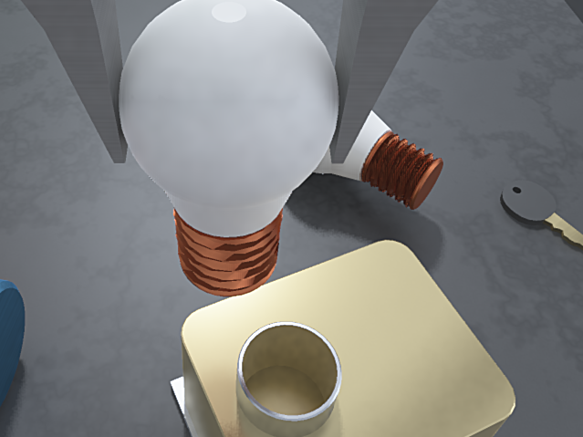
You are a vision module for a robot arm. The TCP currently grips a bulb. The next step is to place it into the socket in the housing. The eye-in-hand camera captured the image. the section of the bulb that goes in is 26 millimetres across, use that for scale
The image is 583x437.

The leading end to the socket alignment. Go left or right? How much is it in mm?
19.6 mm right

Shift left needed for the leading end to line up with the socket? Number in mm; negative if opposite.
-19.6

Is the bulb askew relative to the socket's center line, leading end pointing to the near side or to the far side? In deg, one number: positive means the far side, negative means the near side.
0

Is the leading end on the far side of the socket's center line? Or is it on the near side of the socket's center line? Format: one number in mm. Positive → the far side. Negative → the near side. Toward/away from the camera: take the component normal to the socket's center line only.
11.9

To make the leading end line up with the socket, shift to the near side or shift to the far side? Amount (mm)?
11.9 mm to the near side

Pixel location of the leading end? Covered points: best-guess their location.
(228, 255)

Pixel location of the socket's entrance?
(289, 367)

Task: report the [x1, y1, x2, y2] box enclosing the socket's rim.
[241, 324, 337, 415]

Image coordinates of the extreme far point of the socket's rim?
(292, 324)

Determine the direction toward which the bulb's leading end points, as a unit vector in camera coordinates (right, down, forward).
[0.00, 0.69, 0.72]

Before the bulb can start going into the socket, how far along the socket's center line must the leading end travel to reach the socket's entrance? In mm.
32.7 mm

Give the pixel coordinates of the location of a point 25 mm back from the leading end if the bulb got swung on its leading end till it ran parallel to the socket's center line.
(230, 193)

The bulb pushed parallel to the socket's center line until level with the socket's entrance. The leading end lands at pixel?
(225, 320)
